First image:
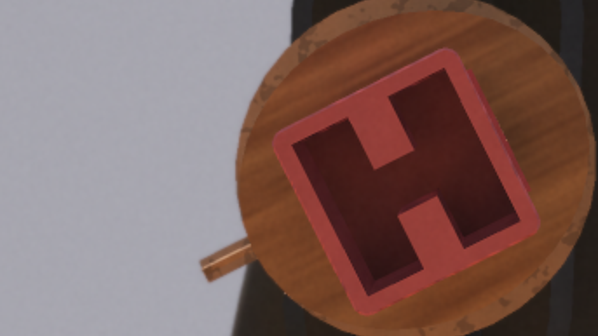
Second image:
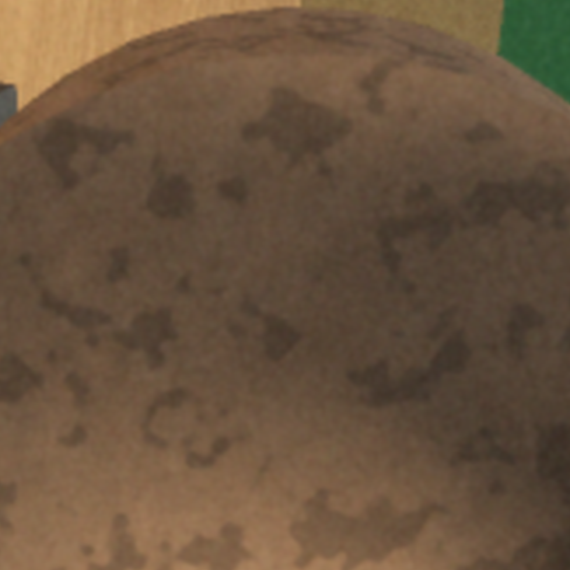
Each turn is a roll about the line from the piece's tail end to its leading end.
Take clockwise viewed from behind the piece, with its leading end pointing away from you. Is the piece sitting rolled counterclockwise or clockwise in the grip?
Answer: Clockwise

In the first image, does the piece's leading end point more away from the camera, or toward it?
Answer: Toward

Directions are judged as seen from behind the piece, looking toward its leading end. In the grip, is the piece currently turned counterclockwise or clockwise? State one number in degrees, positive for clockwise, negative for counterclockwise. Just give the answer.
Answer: 28
